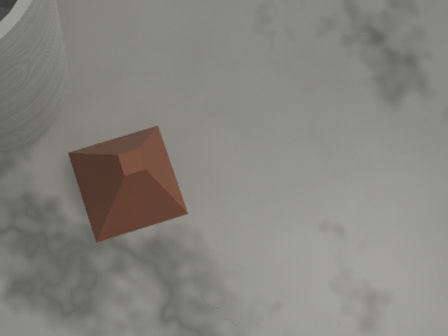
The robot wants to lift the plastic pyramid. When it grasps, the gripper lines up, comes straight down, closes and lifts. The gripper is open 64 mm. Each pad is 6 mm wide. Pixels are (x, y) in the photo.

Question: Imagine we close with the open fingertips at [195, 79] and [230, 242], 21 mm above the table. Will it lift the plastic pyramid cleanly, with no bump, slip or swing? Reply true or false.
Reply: false
